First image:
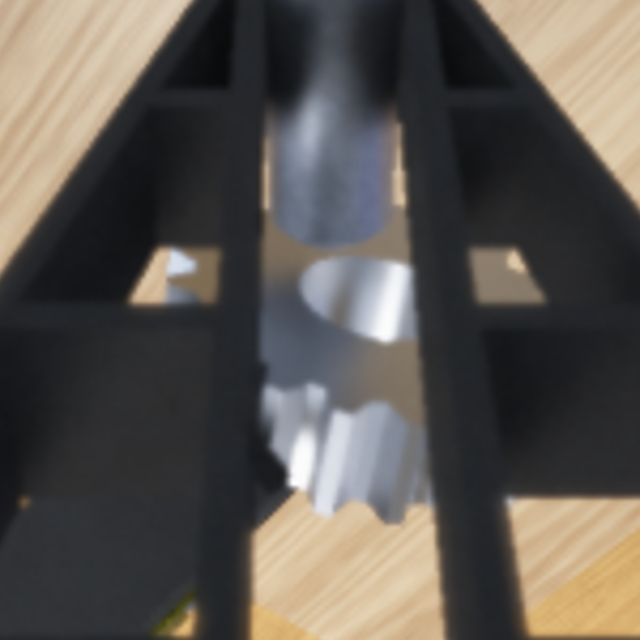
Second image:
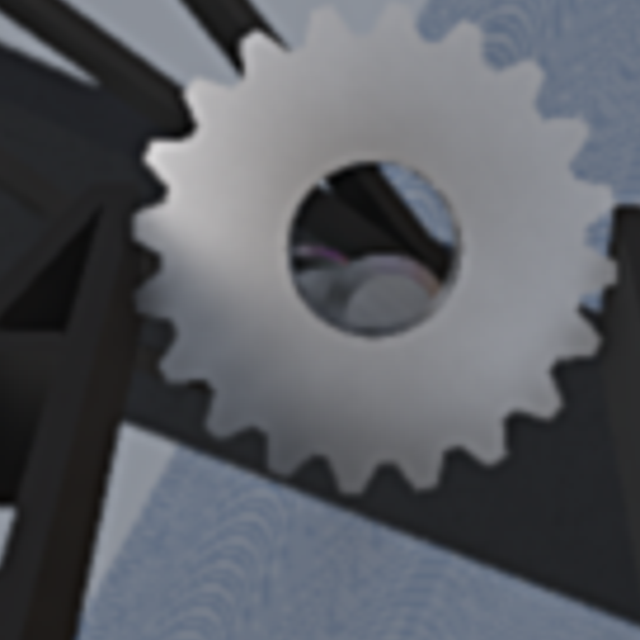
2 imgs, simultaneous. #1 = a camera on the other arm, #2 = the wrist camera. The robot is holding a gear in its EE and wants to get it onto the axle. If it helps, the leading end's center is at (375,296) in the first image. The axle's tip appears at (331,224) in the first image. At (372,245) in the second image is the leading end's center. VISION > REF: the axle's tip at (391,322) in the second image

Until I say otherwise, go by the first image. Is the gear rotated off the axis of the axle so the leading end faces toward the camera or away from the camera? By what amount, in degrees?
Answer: Away, 6°
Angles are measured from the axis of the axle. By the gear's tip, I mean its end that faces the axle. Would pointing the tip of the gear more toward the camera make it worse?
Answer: No
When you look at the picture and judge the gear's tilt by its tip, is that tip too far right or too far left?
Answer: The tip is too far right.
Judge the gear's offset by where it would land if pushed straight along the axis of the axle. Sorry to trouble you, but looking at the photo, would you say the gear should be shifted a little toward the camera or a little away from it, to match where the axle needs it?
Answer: away
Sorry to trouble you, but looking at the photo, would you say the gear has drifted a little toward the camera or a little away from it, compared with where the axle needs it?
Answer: toward
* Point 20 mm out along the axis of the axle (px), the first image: (330,388)
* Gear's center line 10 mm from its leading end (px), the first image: (355,385)
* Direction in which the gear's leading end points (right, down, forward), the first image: [0.17, -0.93, -0.34]
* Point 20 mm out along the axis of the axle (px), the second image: (445,319)
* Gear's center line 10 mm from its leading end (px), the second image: (374,249)
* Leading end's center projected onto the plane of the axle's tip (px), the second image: (362,247)
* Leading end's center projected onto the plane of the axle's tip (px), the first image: (376,259)
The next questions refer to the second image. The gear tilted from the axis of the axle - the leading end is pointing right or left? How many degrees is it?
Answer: Right, 10°
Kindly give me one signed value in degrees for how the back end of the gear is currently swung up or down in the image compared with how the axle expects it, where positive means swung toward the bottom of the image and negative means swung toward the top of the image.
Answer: +5°
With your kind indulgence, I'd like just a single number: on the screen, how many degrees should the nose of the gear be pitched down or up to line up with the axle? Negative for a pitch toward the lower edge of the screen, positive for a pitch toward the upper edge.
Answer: -5°
